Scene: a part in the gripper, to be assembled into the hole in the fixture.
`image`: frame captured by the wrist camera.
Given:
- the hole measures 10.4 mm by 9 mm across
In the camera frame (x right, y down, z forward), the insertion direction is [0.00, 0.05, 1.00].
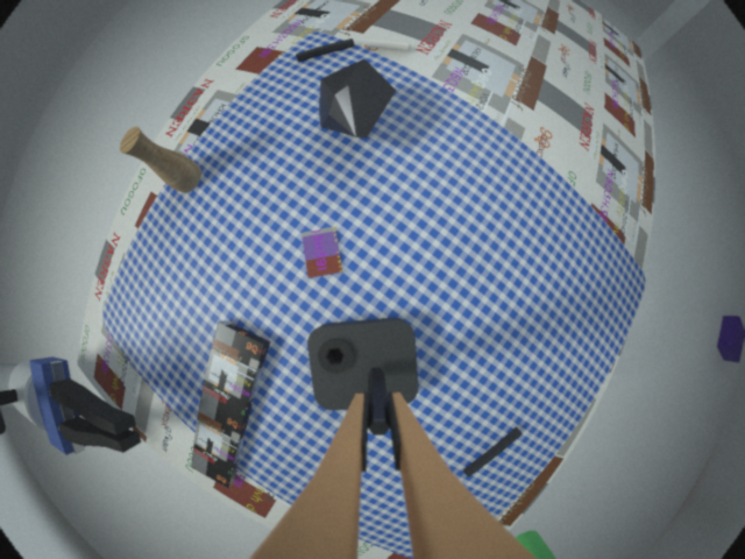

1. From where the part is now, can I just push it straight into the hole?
No. Swing the part's rear end 2° to the left and 7° nearer to the camera, pivoting on its tip. Roll it 5° anticlockwise, as seen from its rear end. Move the part 25.7 mm to the left and 3.4 mm nearer to the camera. Then guide it straight in.
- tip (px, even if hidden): [376, 373]
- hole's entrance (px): [335, 356]
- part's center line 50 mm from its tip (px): [378, 421]
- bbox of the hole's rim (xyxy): [327, 349, 343, 364]
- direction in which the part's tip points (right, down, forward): [-0.01, -0.08, 1.00]
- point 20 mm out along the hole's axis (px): [330, 365]
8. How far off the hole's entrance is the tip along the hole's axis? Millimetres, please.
Hard to tell at this size: probably 0 to 16 mm. A closer look would settle it.
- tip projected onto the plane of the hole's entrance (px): [376, 371]
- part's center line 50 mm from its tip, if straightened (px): [377, 407]
